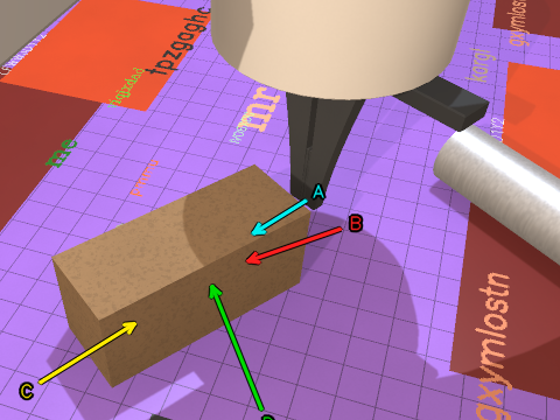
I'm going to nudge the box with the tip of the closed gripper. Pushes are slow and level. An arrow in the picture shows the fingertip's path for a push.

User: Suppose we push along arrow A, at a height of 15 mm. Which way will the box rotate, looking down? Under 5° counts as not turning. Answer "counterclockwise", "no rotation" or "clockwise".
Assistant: no rotation
